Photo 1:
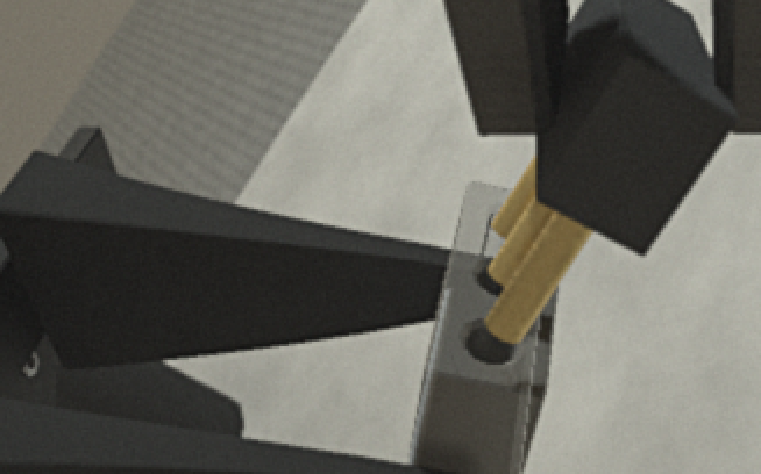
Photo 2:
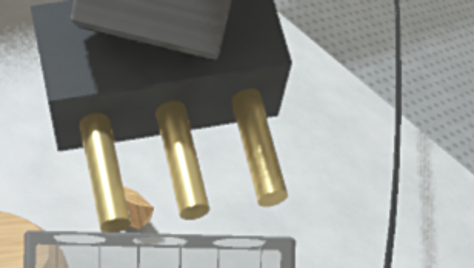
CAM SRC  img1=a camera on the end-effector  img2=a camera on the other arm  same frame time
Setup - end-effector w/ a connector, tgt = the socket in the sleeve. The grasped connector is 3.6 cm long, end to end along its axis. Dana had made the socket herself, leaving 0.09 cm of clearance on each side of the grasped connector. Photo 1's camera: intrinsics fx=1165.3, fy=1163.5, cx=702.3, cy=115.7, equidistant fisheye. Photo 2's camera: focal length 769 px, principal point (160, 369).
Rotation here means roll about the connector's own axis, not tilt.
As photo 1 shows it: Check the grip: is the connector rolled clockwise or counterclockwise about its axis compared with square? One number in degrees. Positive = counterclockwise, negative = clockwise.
9
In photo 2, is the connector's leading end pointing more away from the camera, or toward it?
Toward
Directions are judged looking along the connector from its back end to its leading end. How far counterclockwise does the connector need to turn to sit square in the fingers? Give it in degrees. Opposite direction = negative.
-9
